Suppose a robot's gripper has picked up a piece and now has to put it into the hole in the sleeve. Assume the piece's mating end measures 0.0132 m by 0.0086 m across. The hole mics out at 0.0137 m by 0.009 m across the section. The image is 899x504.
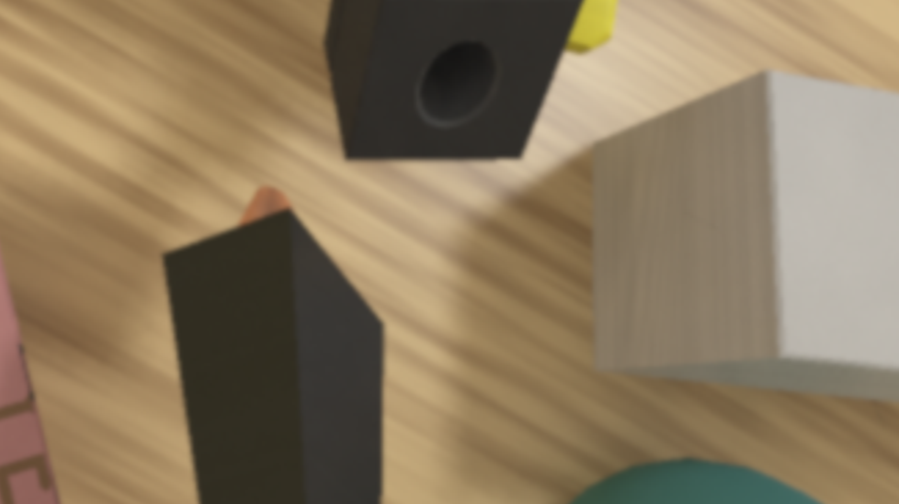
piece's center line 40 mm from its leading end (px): (291, 490)
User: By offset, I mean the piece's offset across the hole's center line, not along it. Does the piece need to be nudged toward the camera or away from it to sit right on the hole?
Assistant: Toward it
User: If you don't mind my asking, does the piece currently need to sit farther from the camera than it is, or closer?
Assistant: closer
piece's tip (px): (272, 199)
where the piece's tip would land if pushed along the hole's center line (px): (270, 187)
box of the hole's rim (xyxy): [420, 44, 497, 124]
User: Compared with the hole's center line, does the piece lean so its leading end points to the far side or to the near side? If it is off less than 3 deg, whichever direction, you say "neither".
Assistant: neither
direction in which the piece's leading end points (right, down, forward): [-0.04, -0.73, 0.69]
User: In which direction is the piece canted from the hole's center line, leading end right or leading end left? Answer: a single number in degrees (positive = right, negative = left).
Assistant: 2
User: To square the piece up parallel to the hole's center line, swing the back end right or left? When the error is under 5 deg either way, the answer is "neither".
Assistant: neither
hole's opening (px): (458, 85)
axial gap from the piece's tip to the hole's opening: 0.0020 m
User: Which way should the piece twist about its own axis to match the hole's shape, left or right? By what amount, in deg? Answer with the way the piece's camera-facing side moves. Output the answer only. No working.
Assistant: right, 33 deg
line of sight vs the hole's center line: 47 deg
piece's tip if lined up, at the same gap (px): (461, 97)
